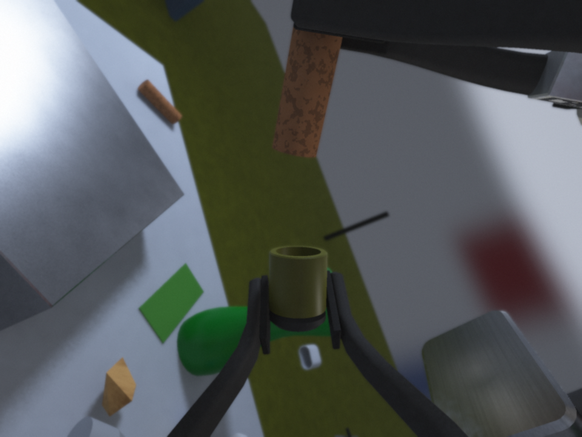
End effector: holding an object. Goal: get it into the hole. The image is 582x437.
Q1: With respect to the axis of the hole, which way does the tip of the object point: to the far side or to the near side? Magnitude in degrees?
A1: 14° to the far side

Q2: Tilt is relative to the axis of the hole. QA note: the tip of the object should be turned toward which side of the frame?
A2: Right

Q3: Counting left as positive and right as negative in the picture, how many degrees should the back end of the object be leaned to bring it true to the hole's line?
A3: 10°

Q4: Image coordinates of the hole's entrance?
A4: [298, 251]

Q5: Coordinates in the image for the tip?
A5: [294, 151]

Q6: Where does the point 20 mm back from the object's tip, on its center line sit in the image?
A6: [307, 85]

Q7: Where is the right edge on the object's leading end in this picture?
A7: [316, 156]

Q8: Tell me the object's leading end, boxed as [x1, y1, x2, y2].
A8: [272, 146, 316, 157]

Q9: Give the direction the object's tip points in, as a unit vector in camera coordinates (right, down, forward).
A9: [-0.19, 0.92, 0.35]

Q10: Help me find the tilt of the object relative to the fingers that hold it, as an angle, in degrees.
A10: 90

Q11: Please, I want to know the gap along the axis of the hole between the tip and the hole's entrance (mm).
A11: 32

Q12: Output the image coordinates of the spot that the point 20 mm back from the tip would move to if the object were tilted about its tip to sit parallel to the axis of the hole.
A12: [295, 86]

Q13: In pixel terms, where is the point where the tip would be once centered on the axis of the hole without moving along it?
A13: [300, 151]

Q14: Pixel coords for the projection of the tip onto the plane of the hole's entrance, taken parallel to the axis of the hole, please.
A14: [292, 250]
